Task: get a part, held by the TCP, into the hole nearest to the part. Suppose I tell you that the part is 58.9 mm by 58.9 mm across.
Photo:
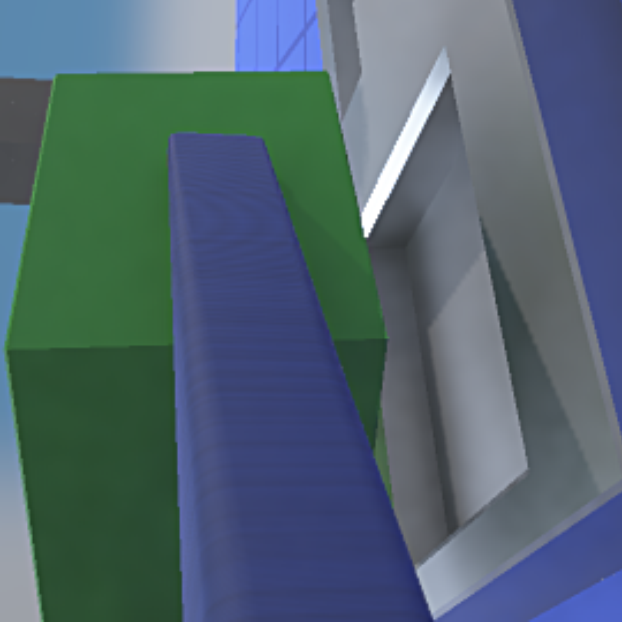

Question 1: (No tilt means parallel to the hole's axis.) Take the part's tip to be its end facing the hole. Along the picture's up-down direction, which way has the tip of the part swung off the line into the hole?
Upward
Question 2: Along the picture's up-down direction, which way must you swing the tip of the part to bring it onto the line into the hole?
Downward
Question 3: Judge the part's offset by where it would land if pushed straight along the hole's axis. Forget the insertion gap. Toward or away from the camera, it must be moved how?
Away from the camera
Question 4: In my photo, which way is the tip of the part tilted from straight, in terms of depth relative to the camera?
Toward the camera
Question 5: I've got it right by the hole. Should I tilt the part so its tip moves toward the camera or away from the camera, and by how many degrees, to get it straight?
Tip away from the camera, 6.3°
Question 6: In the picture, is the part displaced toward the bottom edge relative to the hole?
Yes
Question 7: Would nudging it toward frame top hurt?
No
